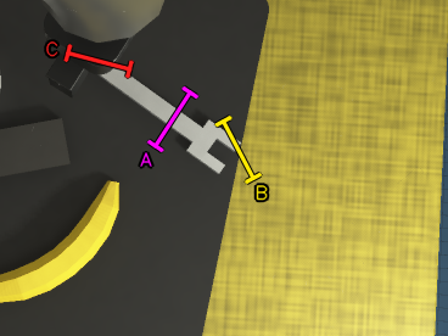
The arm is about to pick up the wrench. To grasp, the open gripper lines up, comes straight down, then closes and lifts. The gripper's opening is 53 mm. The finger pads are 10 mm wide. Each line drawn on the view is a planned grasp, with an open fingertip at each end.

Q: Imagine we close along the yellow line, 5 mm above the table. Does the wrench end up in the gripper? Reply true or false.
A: false
